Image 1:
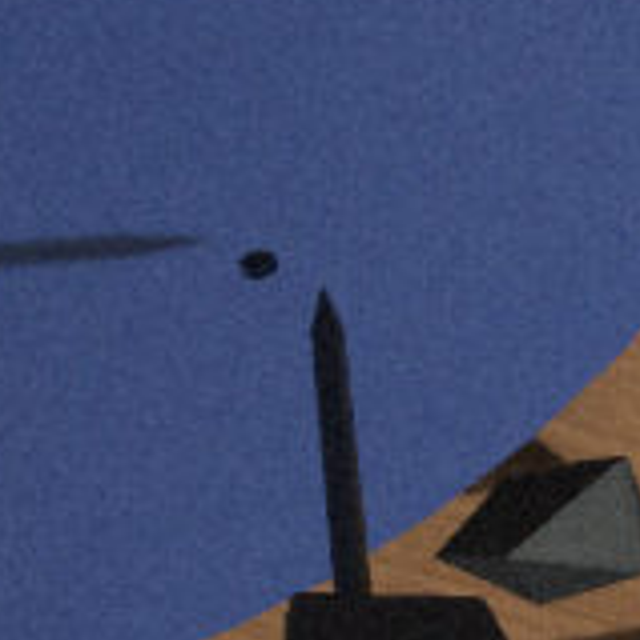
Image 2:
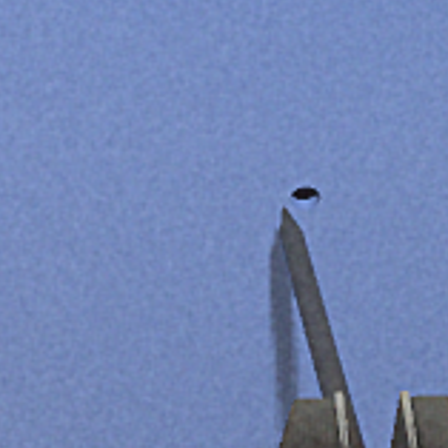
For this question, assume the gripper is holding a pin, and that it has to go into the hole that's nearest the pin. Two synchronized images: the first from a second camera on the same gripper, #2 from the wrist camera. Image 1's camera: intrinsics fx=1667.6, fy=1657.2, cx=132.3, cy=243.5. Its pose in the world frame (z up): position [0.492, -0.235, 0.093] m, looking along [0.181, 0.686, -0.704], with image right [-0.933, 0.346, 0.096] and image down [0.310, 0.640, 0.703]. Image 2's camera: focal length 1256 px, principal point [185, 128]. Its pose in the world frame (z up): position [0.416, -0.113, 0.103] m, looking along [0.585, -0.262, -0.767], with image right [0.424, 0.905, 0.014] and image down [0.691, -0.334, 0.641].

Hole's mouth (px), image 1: [257, 265]
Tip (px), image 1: [323, 289]
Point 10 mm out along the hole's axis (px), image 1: [277, 360]
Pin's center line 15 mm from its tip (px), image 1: [340, 460]
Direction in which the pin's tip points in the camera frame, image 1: [-0.01, -0.79, 0.61]
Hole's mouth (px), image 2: [305, 198]
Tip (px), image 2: [283, 207]
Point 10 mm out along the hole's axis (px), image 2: [313, 264]
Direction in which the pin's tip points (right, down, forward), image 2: [-0.15, -0.69, 0.71]
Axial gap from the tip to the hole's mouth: 5.5 mm
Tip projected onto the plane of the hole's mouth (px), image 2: [279, 172]
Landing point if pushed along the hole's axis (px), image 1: [310, 238]
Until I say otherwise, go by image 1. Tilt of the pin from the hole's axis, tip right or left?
Right
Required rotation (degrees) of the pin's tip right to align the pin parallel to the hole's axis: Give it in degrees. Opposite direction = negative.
-6
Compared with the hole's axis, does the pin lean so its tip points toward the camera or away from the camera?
Toward
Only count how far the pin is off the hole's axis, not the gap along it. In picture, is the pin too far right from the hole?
Yes
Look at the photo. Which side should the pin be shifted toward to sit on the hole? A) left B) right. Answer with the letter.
A
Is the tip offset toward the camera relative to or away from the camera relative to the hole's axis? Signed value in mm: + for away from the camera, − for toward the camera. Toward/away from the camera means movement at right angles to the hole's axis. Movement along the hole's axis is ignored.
-1.7
